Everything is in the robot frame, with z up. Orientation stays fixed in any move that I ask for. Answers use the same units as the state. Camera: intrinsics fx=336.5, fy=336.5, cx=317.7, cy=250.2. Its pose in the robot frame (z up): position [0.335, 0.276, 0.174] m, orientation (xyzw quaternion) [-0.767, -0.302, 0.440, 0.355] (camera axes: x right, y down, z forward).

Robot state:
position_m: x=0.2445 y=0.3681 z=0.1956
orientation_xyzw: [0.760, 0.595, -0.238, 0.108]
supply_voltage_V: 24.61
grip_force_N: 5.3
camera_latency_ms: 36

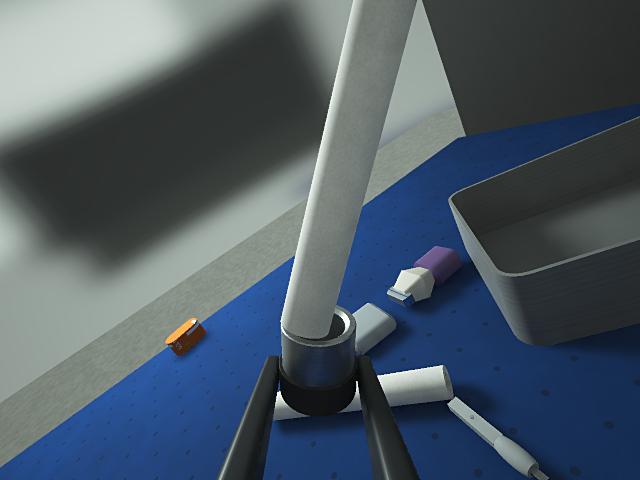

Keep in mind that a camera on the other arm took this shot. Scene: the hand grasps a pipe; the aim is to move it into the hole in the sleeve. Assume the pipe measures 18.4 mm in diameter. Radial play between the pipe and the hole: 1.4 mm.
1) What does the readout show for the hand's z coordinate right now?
0.1956 m
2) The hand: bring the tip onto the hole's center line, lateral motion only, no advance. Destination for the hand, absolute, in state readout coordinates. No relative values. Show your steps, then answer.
Now at x=0.2445 y=0.3681 z=0.1956
Move by x=-0.0033 y=0.0069 z=-0.0025
x: 0.2445 - 0.0033 = 0.2412
y: 0.3681 + 0.0069 = 0.3750
z: 0.1956 - 0.0025 = 0.1931
Final answer: x=0.2412 y=0.3750 z=0.1931
